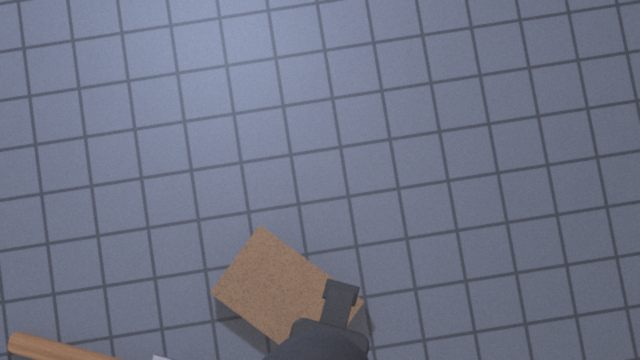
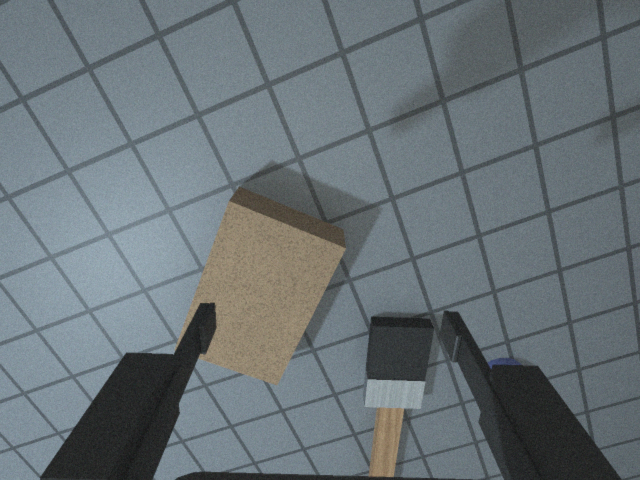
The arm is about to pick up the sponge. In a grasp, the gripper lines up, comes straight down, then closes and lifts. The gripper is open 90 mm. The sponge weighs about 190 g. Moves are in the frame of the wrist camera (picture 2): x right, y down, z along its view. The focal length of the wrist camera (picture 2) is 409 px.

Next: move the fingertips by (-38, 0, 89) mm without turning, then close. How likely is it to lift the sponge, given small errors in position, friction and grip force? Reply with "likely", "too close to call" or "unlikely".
likely

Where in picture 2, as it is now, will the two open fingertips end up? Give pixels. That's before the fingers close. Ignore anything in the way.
(190, 287) and (336, 293)

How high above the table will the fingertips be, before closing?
26 mm

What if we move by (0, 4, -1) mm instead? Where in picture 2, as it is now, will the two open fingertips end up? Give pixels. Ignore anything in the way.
(215, 326) and (442, 333)

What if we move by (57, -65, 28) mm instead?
(352, 164) and (543, 172)
